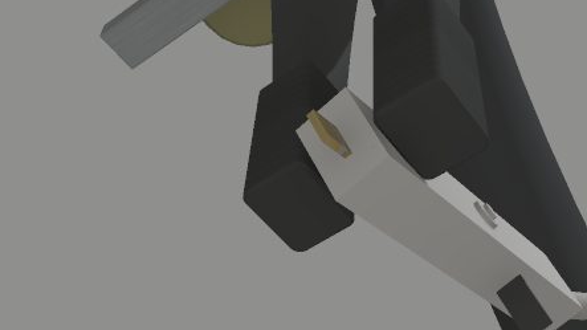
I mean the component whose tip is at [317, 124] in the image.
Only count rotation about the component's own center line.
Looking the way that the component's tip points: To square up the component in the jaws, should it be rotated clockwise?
no
